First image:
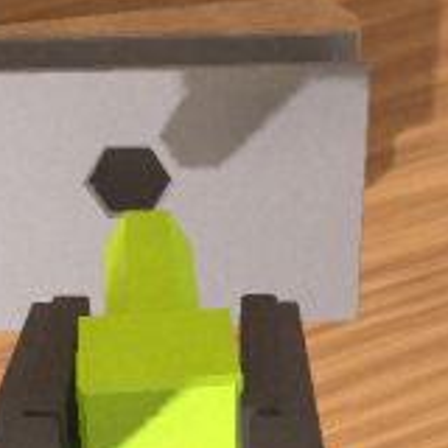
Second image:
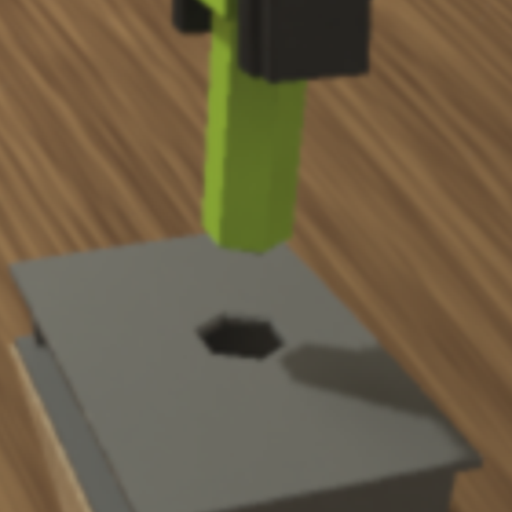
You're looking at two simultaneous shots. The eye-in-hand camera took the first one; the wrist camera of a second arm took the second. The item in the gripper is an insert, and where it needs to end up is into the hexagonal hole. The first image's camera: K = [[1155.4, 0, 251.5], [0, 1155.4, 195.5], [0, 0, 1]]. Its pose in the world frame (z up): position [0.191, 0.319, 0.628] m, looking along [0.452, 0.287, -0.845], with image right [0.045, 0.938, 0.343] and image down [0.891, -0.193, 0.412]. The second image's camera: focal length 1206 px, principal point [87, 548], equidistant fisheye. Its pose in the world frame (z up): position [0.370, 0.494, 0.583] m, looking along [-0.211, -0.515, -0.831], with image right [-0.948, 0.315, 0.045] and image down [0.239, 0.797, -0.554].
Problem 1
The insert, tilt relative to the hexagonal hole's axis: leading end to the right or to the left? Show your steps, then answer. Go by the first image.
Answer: Leading end at [147, 241]
50 mm back along its center line: [159, 404]
If it were straight, that would be at [140, 410]
The difference has a component of 18.8 px to the right
At about 7.16 px/mm, that's 18.8 / 7.16 = 2.6 mm
Its rear end leans asin(2.6 / 50) = 3° that way, so its leading end points to the left
Final answer: Left
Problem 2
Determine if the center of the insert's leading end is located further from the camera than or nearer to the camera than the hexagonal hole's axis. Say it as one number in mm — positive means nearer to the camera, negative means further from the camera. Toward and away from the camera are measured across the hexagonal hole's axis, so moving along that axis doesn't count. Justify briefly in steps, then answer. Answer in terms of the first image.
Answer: The first image: leading end at [147, 241], hexagonal hole at [129, 181]
The second image: leading end at [246, 235], hexagonal hole at [242, 334]
Let g be the gap along the axis, d the offset away from the first image's camera, and s the offset to the right in the first image
s ≈ 4.1 mm
In the first image it looks 10.4 mm out along the axis: 0.43 g + 0.9 d - 0.02 s = 10.4
In the second image it looks 16.8 mm out along the axis: 0.87 g - 0.15 d - 0.48 s = 16.8
Solving: g = 21.8 mm, d = 1.2 mm
Final answer: -1.2
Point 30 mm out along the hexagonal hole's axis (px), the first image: [123, 256]
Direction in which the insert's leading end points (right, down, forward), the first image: [-0.11, -0.42, 0.90]
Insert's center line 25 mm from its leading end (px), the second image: [256, 98]
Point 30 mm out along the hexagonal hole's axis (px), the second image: [248, 181]
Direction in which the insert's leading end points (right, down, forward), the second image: [0.00, 0.73, 0.68]
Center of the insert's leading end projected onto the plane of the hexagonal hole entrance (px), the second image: [242, 346]
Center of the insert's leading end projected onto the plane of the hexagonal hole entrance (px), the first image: [150, 189]
